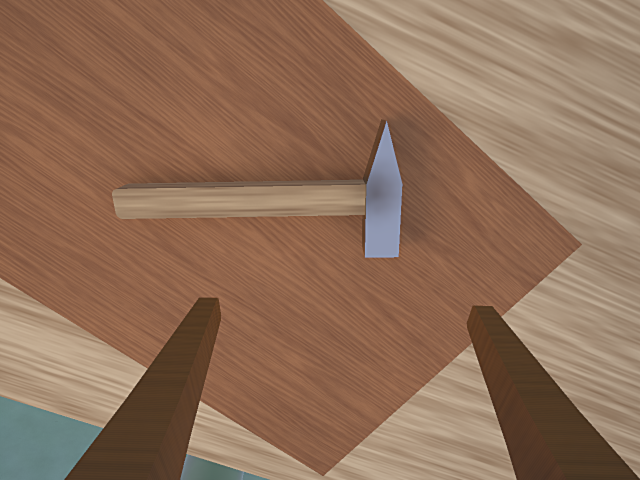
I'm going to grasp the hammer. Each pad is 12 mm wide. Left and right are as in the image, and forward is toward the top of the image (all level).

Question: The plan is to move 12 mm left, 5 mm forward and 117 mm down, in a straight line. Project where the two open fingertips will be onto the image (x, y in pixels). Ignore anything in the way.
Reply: (243, 210) and (389, 215)

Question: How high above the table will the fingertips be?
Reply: 17 mm

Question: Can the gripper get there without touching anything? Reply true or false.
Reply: false
